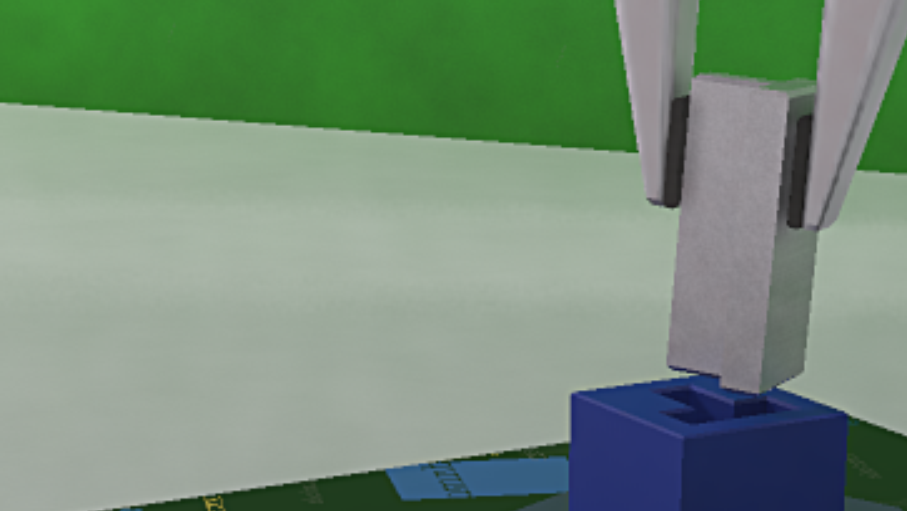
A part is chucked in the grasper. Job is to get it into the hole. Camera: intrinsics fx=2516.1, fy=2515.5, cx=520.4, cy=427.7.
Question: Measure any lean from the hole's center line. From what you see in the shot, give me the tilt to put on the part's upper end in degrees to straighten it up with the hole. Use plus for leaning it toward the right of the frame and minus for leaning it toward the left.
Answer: -3.3°
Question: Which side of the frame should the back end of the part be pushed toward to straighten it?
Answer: Left
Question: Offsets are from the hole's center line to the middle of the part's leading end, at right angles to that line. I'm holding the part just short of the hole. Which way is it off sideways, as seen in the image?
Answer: Right.
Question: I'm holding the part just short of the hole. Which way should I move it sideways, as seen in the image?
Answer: Left.
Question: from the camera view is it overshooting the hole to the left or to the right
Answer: to the right
